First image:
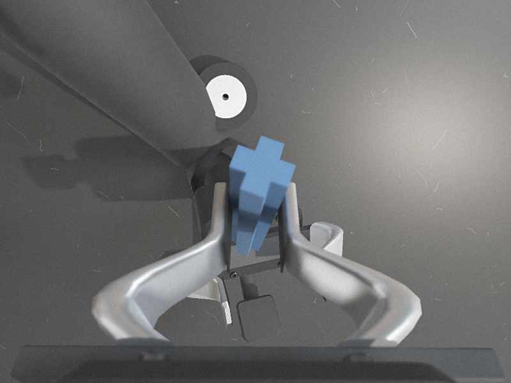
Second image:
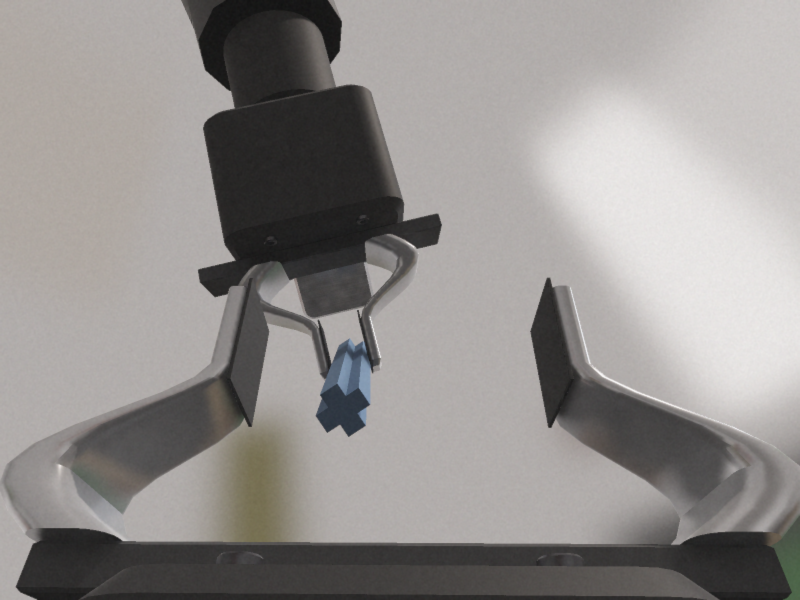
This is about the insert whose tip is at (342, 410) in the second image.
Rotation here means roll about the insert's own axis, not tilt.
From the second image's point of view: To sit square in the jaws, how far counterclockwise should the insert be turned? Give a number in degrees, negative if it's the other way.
-19.8
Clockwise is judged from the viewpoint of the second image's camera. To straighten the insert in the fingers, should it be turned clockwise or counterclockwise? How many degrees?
19.8° clockwise
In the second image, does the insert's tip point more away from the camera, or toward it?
Toward
